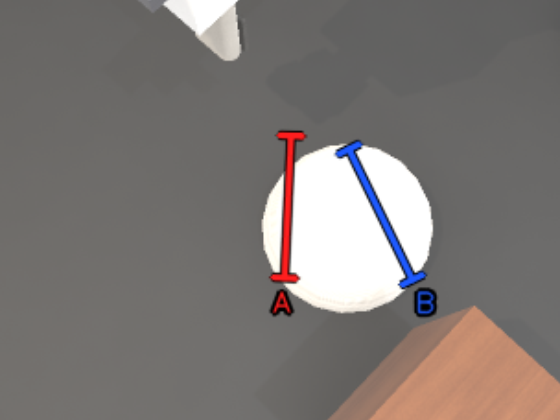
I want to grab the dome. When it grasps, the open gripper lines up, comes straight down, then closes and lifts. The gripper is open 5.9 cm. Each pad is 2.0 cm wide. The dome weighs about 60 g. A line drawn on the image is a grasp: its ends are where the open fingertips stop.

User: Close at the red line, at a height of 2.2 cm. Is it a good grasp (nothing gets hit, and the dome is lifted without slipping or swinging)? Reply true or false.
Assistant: false
